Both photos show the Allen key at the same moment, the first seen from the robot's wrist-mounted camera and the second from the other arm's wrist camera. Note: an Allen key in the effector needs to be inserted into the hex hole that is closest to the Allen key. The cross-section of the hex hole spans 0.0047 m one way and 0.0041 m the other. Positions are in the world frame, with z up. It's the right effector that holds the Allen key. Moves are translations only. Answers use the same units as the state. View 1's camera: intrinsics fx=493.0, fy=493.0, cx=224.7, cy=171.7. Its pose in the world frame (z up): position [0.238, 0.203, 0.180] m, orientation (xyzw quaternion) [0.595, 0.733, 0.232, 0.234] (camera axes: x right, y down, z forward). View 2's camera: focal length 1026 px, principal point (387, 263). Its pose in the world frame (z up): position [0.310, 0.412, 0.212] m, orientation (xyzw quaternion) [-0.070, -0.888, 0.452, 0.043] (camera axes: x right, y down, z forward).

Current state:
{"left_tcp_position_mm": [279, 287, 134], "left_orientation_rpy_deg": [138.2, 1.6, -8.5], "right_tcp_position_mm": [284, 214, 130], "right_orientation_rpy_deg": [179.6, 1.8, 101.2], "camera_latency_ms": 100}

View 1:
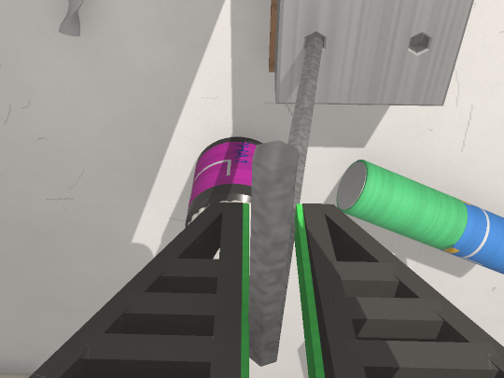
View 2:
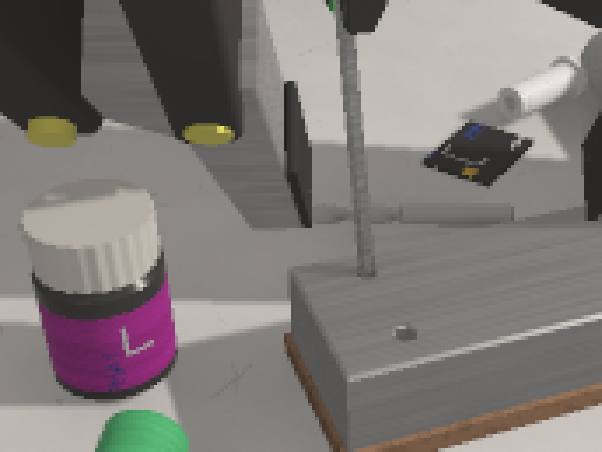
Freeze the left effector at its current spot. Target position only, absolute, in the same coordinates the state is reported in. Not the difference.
[279, 287, 134]

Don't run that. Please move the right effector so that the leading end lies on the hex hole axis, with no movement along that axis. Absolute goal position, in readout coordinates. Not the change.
[284, 214, 130]
